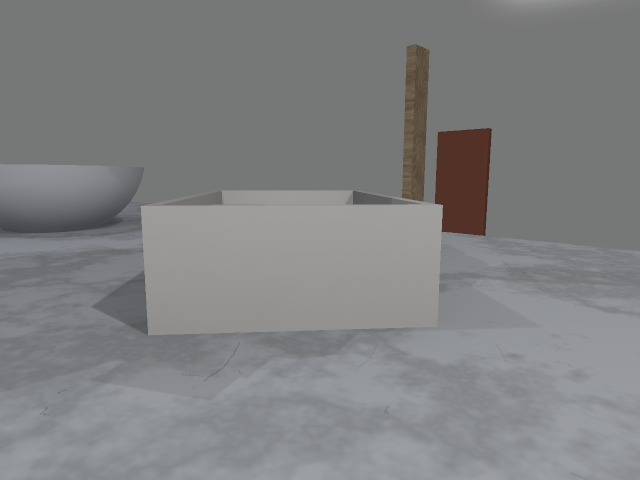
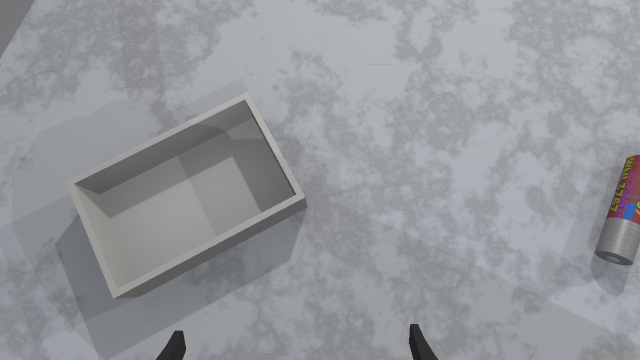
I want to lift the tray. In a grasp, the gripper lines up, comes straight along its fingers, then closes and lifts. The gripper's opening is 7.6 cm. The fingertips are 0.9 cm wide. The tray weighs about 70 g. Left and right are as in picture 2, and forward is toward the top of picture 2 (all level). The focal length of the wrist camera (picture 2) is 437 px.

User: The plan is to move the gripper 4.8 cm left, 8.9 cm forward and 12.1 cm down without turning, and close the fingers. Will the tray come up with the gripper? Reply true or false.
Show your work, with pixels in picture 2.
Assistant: Open fingertips: [179, 175] and [294, 172]
Their height above the table: 1.5 cm
Way in: a finger hits the tray at [296, 191].
Answer: false

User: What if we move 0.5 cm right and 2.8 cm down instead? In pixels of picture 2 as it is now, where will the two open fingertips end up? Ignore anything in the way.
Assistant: [218, 331] and [408, 326]

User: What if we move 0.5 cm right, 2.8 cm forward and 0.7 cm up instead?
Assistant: [197, 253] and [423, 246]

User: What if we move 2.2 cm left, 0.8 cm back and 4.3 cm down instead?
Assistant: [164, 347] and [340, 342]

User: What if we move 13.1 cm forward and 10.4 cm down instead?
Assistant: [250, 105] and [368, 101]

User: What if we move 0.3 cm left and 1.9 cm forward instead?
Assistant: [181, 280] and [399, 274]

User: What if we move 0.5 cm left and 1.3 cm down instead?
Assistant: [182, 334] and [388, 328]

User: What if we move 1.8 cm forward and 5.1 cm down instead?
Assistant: [221, 285] and [386, 280]
